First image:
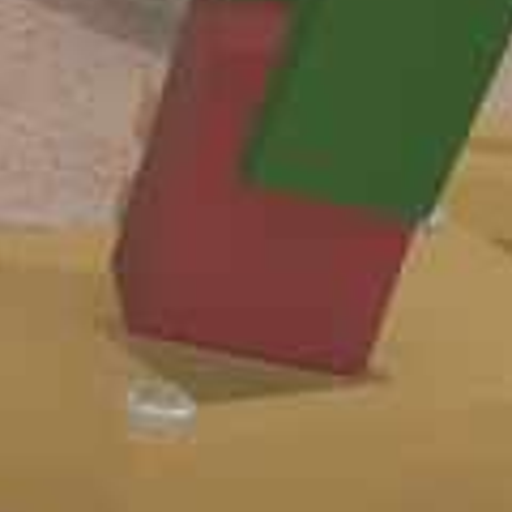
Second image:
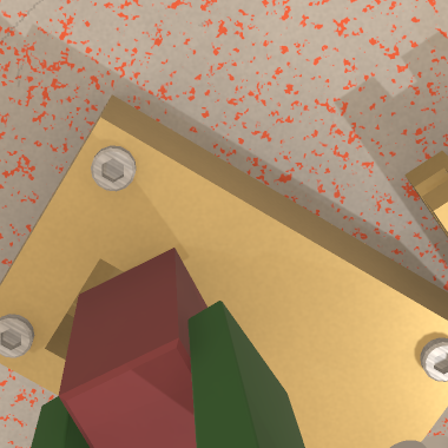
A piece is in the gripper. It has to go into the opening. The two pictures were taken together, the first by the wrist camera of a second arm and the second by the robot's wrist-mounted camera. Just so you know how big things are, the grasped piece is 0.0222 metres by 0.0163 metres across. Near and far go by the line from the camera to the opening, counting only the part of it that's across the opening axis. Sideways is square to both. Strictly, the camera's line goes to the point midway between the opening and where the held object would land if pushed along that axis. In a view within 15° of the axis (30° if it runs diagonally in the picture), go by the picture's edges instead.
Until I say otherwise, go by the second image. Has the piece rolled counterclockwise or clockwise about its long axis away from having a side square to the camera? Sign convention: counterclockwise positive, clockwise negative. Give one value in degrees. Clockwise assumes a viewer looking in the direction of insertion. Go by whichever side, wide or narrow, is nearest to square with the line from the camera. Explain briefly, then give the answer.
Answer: Across its leading end, its midline runs from (117, 349) to (204, 308)
Square to the camera, that would run from (112, 329) to (209, 328)
So it's rolled about 27° counterclockwise
=> +27

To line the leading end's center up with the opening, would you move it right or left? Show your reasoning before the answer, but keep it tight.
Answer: Leading end at (160, 329), opening at (137, 340)
Gap along the axis ≈ 0.8 mm
Pushed straight in, it lands at (160, 327)
Its miss has a component of 21.7 px right
Scale that way ≈ 6.47 px/mm
Offset = 21.7 / 6.47 = 3.4 mm
=> left

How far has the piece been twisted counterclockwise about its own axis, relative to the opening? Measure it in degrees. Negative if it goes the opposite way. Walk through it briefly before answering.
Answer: Across its leading end, its midline runs from (117, 349) to (204, 308)
Matched to the opening, that would run from (136, 367) to (185, 290)
So it's rolled about 32° clockwise
=> -32

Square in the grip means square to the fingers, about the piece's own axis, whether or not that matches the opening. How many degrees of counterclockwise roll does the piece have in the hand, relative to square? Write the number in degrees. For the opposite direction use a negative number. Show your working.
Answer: Across its leading end, its midline runs from (117, 349) to (204, 308)
Square in the fingers, that would run from (120, 353) to (201, 304)
So it's rolled about 6° clockwise
=> -6

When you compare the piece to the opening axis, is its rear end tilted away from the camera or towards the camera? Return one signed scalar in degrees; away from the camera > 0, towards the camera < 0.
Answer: +1

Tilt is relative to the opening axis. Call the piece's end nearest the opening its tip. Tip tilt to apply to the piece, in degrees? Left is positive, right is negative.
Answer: -3°

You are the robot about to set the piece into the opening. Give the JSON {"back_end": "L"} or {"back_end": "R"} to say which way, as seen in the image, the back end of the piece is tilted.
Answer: {"back_end": "R"}

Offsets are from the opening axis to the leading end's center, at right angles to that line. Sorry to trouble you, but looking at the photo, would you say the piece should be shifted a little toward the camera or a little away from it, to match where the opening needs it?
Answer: away
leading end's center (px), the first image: (230, 322)
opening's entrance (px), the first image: (237, 350)
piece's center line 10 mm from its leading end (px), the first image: (259, 232)
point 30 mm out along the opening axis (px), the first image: (319, 66)
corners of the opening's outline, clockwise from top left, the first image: (85, 319), (274, 299), (395, 381), (198, 405)
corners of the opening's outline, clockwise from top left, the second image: (100, 258), (230, 332), (173, 419), (44, 348)
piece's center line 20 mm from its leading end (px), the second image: (161, 397)
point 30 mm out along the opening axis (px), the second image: (121, 447)
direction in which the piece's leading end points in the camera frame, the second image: [-0.02, -0.24, 0.97]
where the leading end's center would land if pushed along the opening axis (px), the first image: (228, 329)

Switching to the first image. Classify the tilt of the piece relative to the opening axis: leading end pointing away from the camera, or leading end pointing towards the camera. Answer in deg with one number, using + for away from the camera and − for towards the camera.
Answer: -2
